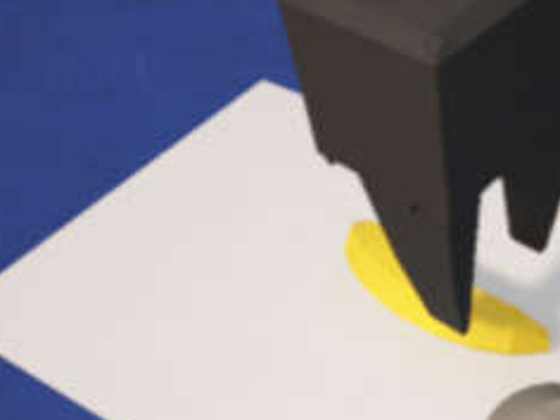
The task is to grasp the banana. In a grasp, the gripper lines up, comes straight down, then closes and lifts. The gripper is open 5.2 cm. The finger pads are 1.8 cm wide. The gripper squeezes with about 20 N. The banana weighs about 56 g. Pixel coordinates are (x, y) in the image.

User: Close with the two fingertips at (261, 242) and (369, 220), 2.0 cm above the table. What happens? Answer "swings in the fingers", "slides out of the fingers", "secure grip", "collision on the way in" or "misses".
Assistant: collision on the way in
